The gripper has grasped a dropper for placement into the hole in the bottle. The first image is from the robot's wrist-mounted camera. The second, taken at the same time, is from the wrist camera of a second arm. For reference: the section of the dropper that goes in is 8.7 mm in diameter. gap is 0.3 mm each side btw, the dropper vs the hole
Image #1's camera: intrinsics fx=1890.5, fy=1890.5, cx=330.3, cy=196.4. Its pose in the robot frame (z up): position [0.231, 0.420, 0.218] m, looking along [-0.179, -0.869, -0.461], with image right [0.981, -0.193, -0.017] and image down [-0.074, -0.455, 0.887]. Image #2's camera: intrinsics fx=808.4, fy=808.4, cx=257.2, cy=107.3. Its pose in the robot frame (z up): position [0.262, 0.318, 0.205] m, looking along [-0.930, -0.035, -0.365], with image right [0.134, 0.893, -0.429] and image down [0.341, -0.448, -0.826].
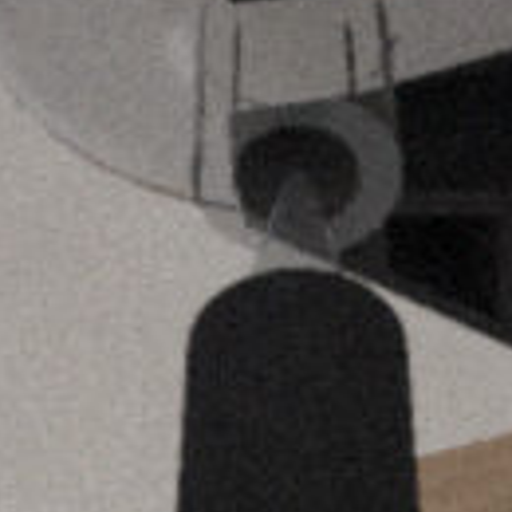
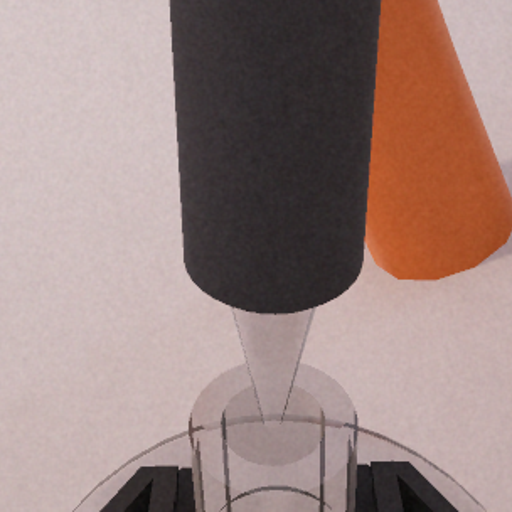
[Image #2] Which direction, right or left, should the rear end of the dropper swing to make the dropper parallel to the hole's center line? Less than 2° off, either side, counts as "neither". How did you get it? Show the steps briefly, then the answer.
Tip at (272, 419)
30 mm back along its center line: (274, 120)
If it were straight, that would be at (264, 122)
The difference has a component of 9.5 px right
At about 13.95 px/mm, that's 9.5 / 13.95 = 0.7 mm
Its rear end leans asin(0.7 / 30) = 1° that way, so its tip points left
=> neither

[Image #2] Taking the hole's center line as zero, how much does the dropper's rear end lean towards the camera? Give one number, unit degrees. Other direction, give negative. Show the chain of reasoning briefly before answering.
If it were straight, the dropper would be seen about 41° from end-on
It's seen about 42° from end-on
Its rear end leans 42 - 41 = 1° farther from the camera, so its tip points closer to the camera
=> -1

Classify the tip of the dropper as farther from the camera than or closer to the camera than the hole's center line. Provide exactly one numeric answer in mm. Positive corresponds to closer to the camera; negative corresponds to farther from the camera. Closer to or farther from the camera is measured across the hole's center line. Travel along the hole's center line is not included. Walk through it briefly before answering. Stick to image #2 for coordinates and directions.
Image #2: tip at (272, 419), hole at (273, 421)
Image #1: tip at (296, 180), hole at (296, 177)
Let g be the gap along the axis, d the offset away from image #2's camera, and s the offset to the right in image #2
s ≈ -0.1 mm
In image #2 it looks 0.1 mm out along the axis: 0.66 g + 0.75 d = 0.1
In image #1 it looks 0.0 mm across the axis (right is positive): -1.0 d - 0.03 s = 0.0
Solving: g = 0.1 mm, d = 0.0 mm
=> 0.0

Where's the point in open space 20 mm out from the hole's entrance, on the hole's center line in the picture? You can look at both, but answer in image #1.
(302, 374)

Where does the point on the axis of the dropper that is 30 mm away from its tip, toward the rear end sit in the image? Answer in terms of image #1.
(298, 488)

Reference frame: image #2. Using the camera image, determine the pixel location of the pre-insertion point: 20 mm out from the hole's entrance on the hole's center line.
(268, 238)

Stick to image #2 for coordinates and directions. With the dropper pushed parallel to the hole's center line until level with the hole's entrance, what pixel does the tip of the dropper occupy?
(272, 421)

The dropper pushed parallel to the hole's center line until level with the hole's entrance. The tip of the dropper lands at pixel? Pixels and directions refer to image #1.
(296, 178)

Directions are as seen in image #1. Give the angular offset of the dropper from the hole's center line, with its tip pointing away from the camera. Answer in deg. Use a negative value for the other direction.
1
